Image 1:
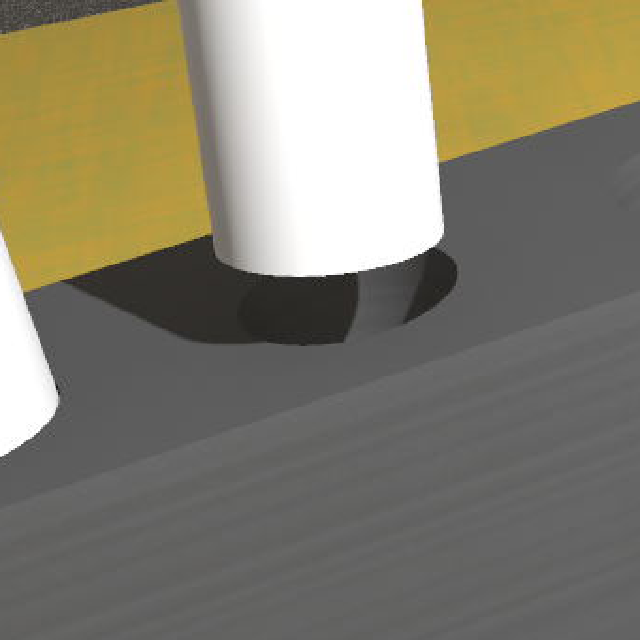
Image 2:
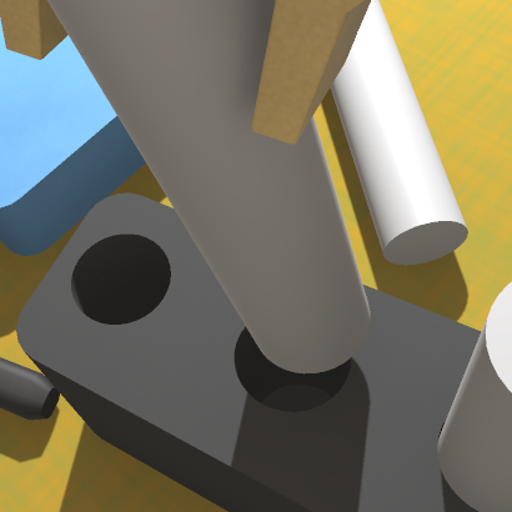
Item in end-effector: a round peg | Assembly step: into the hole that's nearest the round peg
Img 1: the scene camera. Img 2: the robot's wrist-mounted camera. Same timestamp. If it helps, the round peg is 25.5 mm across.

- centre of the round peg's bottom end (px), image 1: [330, 238]
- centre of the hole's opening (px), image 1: [347, 291]
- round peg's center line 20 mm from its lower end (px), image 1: [307, 60]
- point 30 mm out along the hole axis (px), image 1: [283, 46]
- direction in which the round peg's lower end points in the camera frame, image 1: [0.04, 0.89, 0.45]
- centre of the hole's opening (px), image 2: [291, 356]
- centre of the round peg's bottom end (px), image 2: [309, 319]
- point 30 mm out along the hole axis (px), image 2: [284, 299]
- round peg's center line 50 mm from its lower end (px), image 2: [255, 195]
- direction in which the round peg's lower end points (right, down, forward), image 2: [0.38, 0.46, 0.80]
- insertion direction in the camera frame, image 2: [0.24, 0.46, 0.85]
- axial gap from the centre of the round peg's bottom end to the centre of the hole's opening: 9.7 mm
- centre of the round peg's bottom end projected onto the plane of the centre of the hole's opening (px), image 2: [310, 336]
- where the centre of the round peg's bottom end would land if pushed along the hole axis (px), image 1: [350, 315]
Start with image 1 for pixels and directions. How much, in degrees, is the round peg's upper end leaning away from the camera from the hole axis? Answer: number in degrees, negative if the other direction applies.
5
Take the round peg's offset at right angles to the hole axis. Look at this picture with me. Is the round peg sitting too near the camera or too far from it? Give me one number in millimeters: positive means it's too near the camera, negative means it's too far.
+6.6 mm
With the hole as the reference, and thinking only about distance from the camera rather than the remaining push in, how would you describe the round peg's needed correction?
Further from the camera
